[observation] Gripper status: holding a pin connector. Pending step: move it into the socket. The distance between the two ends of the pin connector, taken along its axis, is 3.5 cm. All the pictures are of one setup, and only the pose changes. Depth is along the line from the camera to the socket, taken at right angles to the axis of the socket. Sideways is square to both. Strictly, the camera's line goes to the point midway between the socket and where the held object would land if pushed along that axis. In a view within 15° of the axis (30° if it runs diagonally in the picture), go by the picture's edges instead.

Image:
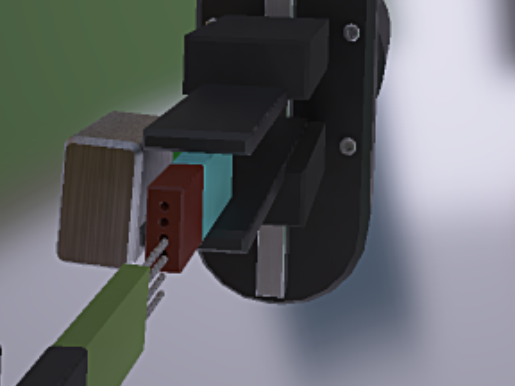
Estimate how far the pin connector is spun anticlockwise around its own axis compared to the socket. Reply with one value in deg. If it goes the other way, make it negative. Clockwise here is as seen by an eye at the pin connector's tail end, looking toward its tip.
-3.1
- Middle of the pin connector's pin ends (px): (163, 267)
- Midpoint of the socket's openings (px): (163, 230)
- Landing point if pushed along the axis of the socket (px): (182, 241)

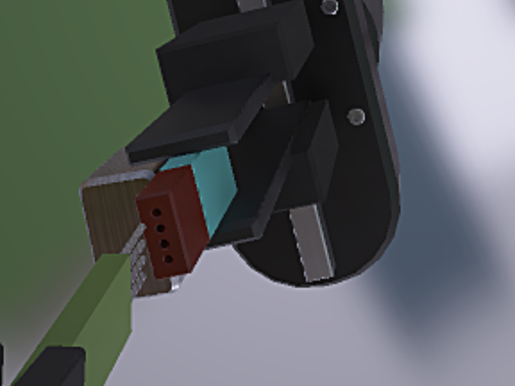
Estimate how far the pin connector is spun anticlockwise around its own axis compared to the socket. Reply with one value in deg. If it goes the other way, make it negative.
-15.2
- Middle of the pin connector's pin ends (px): (142, 250)
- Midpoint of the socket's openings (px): (162, 236)
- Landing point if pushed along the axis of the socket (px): (159, 228)

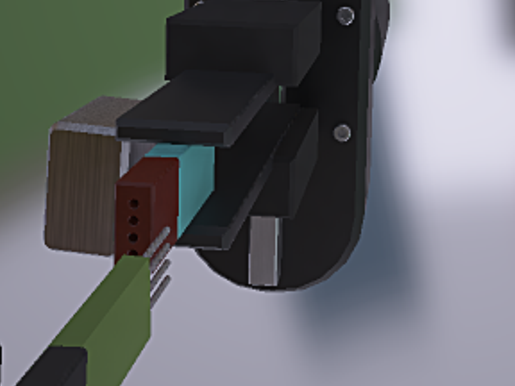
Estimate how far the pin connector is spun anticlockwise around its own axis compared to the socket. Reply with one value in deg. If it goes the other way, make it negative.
0.0
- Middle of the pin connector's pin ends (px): (167, 254)
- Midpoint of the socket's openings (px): (132, 229)
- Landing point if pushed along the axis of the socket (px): (168, 252)

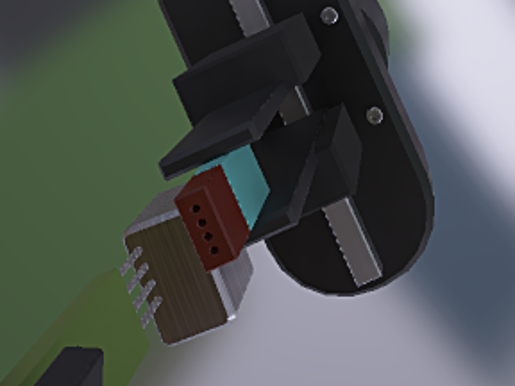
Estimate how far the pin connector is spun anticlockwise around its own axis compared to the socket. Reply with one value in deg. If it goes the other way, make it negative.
-1.6
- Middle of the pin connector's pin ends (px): (148, 274)
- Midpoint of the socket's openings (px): (204, 230)
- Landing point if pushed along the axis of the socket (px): (181, 228)

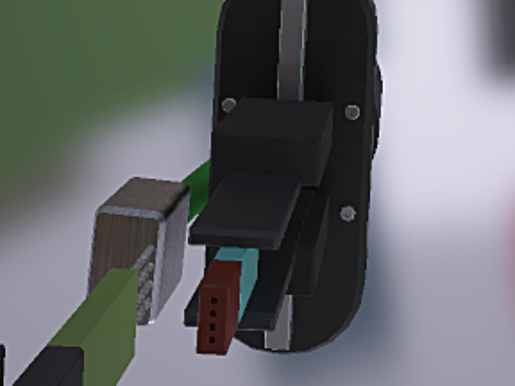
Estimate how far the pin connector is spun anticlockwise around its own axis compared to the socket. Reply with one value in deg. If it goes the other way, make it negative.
+0.8
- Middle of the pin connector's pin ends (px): (149, 274)
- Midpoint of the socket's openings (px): (212, 321)
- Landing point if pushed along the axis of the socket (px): (214, 184)
